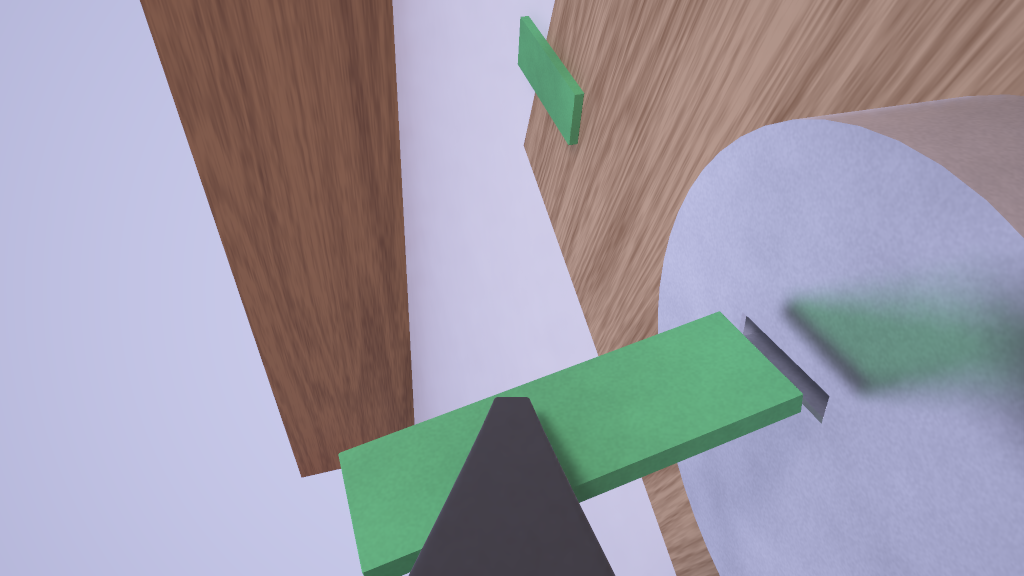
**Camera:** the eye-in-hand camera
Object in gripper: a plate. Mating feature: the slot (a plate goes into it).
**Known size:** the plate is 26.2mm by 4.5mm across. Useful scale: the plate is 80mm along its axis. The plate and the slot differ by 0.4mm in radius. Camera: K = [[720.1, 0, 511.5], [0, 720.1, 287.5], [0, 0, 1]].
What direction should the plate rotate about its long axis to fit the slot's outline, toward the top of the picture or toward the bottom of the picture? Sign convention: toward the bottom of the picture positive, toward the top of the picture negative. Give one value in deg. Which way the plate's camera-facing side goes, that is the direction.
-2.0

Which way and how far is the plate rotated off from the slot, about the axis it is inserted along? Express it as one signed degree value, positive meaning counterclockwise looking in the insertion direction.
-2.0°

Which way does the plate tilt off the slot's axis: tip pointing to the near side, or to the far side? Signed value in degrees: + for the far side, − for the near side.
-5.2

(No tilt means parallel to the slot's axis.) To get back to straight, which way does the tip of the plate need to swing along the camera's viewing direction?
Away from the camera

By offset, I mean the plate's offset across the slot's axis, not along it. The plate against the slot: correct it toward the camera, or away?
away

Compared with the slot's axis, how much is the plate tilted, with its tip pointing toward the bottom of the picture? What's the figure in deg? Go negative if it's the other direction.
-8.0

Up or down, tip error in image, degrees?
Up 8.0°

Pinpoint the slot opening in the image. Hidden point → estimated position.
(779, 363)

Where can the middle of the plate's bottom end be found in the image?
(758, 358)

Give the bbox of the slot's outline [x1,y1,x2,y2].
[739, 315, 826, 418]

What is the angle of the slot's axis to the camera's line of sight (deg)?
57.5 degrees

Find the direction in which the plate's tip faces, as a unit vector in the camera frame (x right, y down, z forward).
[0.93, -0.32, 0.18]

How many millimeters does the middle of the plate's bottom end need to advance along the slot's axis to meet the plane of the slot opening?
6.9 mm

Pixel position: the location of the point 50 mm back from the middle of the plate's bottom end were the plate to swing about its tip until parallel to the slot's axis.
(507, 414)

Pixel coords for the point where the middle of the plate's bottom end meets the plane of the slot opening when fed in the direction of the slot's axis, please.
(789, 351)
